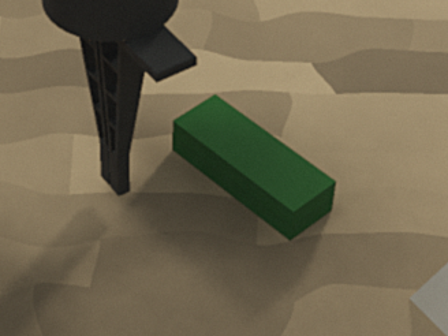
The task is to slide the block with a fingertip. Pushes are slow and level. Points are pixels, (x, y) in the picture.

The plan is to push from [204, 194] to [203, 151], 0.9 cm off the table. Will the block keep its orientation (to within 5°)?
No
